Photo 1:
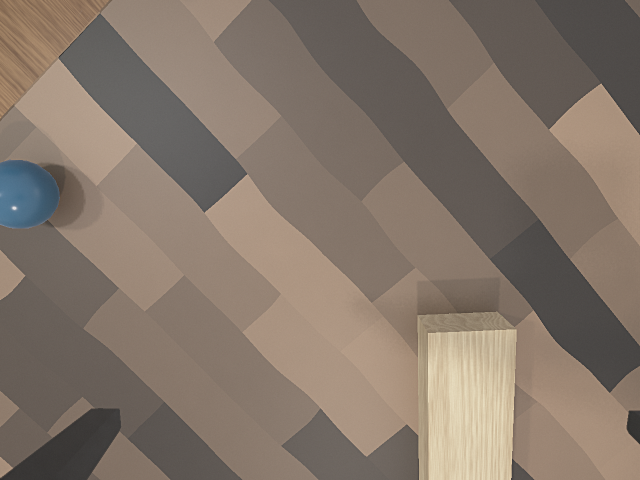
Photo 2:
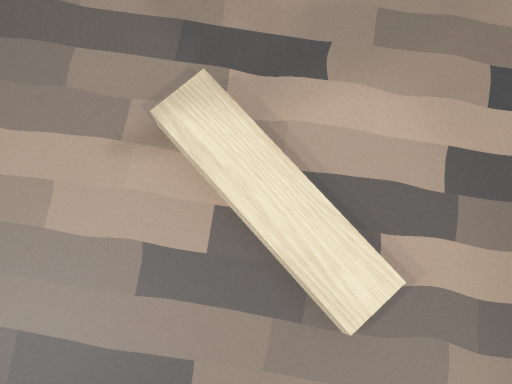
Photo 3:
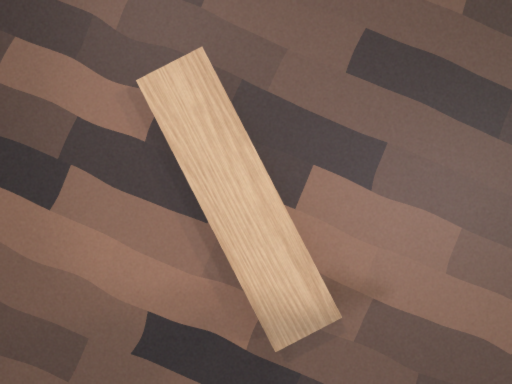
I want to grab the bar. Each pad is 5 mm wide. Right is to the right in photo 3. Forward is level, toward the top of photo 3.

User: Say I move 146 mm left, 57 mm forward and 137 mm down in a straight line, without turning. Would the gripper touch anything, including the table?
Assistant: Yes
